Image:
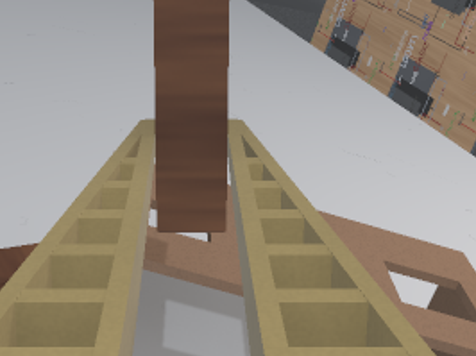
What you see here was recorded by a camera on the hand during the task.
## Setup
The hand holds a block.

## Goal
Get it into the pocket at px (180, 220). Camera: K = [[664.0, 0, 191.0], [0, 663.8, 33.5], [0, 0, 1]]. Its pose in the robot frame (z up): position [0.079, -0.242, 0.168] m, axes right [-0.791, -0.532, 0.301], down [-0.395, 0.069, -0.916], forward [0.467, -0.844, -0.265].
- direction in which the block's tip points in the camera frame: [0.00, 0.97, 0.23]
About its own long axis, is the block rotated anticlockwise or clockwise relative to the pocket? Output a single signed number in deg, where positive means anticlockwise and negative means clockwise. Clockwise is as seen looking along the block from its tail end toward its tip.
0
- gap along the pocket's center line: 10.4 mm
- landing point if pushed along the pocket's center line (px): (179, 254)
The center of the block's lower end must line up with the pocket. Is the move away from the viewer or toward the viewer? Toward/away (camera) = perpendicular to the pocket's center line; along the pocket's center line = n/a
away
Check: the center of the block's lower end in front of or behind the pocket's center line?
in front
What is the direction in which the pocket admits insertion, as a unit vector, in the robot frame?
[0.00, 0.00, -1.00]
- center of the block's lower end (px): (191, 220)
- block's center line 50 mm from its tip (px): (191, 26)
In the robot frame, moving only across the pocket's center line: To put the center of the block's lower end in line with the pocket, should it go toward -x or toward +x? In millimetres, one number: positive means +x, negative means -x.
8.9
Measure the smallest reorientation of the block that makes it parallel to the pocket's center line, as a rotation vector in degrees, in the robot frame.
[7, -16, 0]
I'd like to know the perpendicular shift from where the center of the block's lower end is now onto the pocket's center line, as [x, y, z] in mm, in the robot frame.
[8.9, -13.2, 0.0]
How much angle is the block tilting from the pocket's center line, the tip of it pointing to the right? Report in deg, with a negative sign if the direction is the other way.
18
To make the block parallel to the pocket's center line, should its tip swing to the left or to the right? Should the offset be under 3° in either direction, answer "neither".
left
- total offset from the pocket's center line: 15.9 mm
